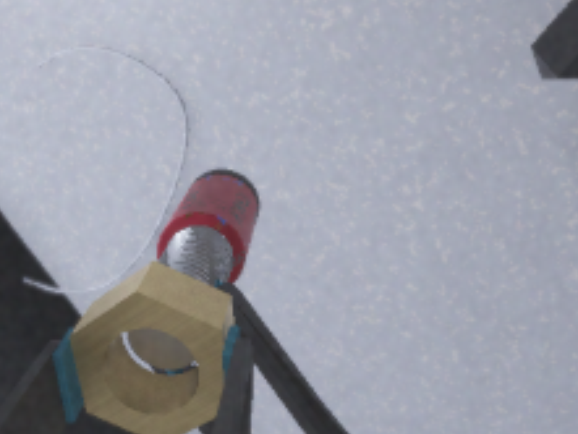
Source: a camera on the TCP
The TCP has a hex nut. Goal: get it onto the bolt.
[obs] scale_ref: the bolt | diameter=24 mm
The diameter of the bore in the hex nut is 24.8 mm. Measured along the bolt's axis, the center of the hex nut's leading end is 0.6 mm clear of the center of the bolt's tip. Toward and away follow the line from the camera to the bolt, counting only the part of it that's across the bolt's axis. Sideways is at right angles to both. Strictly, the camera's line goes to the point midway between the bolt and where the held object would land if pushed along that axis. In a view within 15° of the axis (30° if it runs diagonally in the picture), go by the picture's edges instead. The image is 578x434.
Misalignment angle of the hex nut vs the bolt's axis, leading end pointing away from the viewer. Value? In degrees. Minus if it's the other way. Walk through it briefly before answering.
If it were straight, the hex nut would be seen about 30° from end-on
It's seen about 30° from end-on
Its back end leans 30 - 30 = 0°
Answer: 0
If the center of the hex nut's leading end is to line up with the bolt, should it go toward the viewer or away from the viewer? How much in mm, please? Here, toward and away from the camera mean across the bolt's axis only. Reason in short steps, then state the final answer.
Leading end at [165, 335], bolt at [166, 335]
Gap along the axis ≈ 0.6 mm
Pushed straight on, it lands at [166, 334]
Its miss has a component of 0.5 px toward the viewer
Scale that way ≈ 3.18 px/mm
Offset = 0.5 / 3.18 = 0.2 mm
Answer: Away, 0.2 mm
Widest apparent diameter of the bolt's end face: 79 px
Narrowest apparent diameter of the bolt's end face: 69 px
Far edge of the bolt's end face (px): [153, 366]
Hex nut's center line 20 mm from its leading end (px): [150, 372]
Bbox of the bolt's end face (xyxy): [127, 299, 205, 369]
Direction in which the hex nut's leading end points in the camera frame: [0.08, -0.47, 0.88]
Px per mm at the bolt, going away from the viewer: 3.2
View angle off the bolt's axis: 30°
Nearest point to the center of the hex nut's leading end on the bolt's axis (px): [165, 336]
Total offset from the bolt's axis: 0.2 mm
